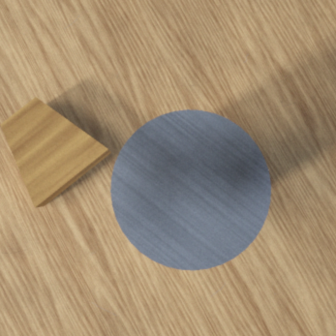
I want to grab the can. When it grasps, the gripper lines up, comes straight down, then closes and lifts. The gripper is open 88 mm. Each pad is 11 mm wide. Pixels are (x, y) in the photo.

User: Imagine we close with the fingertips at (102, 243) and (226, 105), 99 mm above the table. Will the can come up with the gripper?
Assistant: Yes
